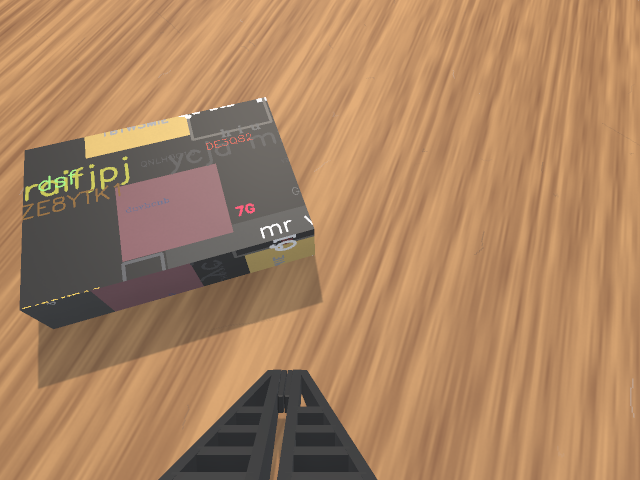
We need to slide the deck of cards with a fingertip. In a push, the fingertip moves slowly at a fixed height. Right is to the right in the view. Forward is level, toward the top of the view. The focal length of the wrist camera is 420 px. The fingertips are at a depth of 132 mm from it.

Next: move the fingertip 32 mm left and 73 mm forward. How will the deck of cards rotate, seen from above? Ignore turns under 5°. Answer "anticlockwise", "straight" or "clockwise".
anticlockwise

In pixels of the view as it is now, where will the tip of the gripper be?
[214, 188]

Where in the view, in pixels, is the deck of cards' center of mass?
[169, 202]
